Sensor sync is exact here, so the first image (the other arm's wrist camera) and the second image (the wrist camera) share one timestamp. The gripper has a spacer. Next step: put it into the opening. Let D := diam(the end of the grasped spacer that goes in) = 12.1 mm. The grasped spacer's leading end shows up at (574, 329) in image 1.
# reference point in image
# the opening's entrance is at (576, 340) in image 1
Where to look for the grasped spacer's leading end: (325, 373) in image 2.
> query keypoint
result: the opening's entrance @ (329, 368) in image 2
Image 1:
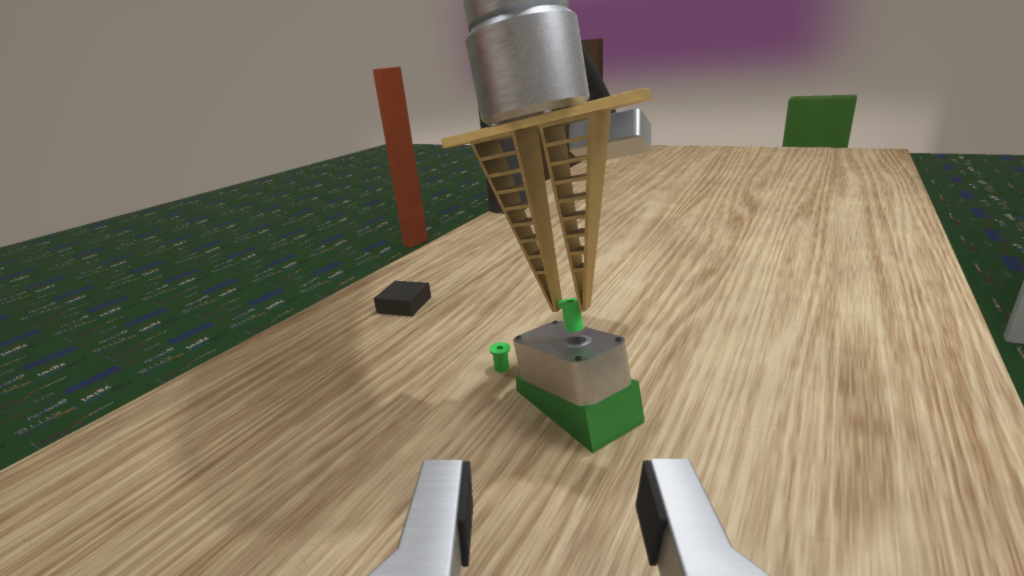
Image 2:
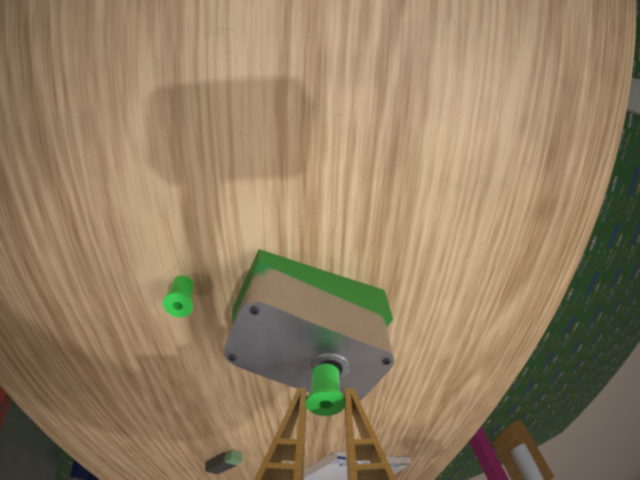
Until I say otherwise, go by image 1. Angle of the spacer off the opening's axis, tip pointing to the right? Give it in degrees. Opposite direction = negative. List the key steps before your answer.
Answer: Tip at (574, 329)
10 mm back along its center line: (572, 314)
If it were straight, that would be at (571, 314)
The difference has a component of 0.4 px to the right
At about 1.56 px/mm, that's 0.4 / 1.56 = 0.3 mm
Its tail end leans asin(0.3 / 10) = 2° that way, so its tip points to the left
Answer: -2

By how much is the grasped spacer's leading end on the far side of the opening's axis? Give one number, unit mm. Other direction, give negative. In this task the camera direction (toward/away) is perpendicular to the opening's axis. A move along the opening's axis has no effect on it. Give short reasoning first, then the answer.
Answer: Image 1: tip at (574, 329), opening at (576, 340)
Image 2: tip at (325, 373), opening at (329, 368)
Let g be the gap along the axis, d the offset away from image 1's camera, and s the offset to the right in image 1
s ≈ 0.1 mm
In image 1 it looks 7.6 mm out along the axis: 0.93 g + 0.36 d = 7.6
In image 2 it looks 2.1 mm out along the axis: 0.73 g - 0.61 d - 0.3 s = 2.1
Solving: g = 6.5 mm, d = 4.3 mm
Answer: 4.3

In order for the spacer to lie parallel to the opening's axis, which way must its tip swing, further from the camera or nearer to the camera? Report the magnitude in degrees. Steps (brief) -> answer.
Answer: Tip at (574, 329)
10 mm back along its center line: (572, 314)
If it were straight, that would be at (571, 314)
The difference has a component of 0.2 px further from the camera
At about 0.48 px/mm, that's 0.2 / 0.48 = 0.4 mm
Its tail end leans asin(0.4 / 10) = 2° that way, so its tip points nearer to the camera
Answer: 2° further
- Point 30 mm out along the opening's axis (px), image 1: (568, 296)
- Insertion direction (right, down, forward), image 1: [0.20, 0.95, 0.24]
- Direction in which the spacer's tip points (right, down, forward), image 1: [0.17, 0.97, 0.20]
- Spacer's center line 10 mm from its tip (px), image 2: (325, 389)
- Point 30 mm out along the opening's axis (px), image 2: (330, 420)
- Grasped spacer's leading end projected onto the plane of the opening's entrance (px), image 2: (325, 363)
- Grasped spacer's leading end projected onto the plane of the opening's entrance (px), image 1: (576, 338)

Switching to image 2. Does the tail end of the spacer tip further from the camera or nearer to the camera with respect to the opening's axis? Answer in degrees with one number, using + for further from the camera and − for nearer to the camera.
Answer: -3

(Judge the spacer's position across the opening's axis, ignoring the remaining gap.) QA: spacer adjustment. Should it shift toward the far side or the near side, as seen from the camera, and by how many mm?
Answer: Far side, 3.8 mm

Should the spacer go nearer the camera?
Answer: No
